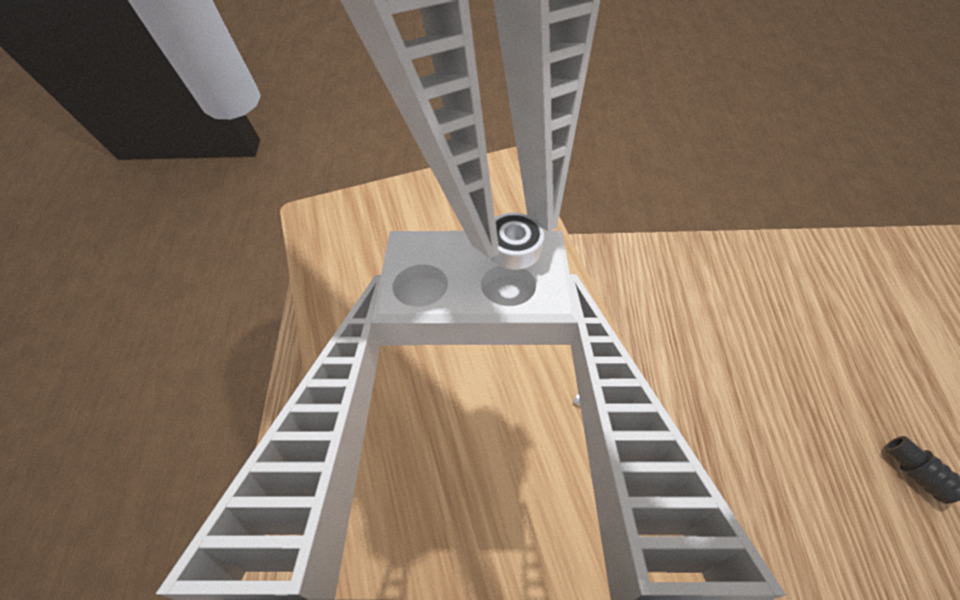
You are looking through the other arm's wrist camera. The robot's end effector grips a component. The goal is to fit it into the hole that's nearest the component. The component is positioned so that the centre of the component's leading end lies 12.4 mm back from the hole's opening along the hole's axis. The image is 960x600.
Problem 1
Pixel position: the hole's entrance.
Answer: [508, 284]
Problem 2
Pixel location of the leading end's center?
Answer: [513, 247]
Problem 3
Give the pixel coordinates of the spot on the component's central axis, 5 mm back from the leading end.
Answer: [514, 237]
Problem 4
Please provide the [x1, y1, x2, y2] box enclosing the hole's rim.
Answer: [481, 264, 536, 306]
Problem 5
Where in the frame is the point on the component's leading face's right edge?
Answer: [541, 249]
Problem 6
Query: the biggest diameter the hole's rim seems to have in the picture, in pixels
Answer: 55 px
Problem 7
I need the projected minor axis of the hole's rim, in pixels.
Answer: 42 px
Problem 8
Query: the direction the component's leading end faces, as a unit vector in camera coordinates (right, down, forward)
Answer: [-0.01, 0.57, 0.82]
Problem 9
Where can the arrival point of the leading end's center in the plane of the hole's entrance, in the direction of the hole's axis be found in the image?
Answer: [511, 272]
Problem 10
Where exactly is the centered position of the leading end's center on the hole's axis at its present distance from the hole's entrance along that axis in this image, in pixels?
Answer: [510, 259]
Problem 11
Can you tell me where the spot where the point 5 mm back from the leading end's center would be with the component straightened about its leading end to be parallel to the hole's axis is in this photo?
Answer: [514, 236]
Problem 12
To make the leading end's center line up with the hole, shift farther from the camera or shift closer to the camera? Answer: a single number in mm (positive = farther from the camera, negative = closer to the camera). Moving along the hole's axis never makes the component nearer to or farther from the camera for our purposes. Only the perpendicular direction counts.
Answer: -5.9
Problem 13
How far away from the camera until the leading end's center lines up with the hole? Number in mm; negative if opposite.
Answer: -5.9
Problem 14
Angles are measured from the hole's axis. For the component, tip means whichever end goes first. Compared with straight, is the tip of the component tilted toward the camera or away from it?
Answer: The tip is tilted 3° away from the camera.
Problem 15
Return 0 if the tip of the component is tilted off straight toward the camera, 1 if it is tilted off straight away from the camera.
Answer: 1
